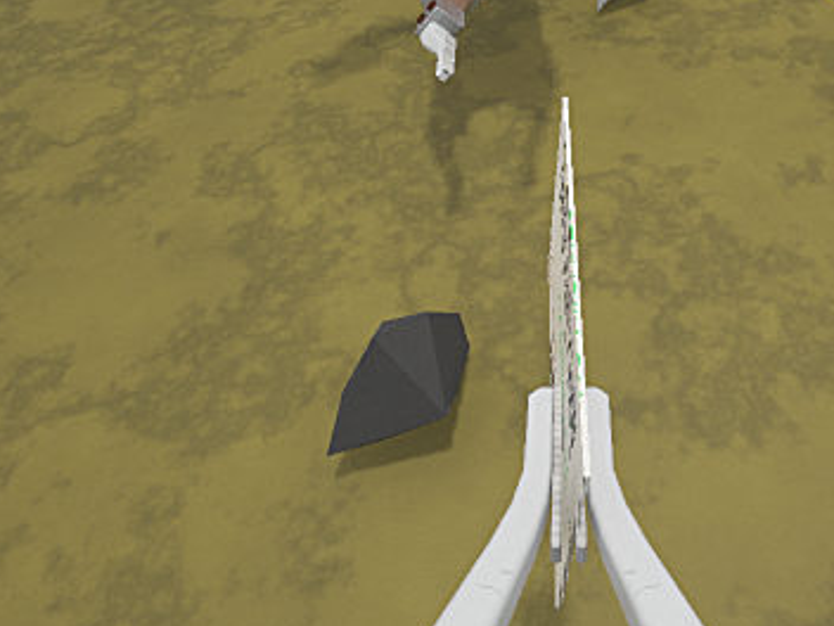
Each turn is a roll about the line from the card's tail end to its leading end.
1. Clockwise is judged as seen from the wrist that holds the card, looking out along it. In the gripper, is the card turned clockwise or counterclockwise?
clockwise
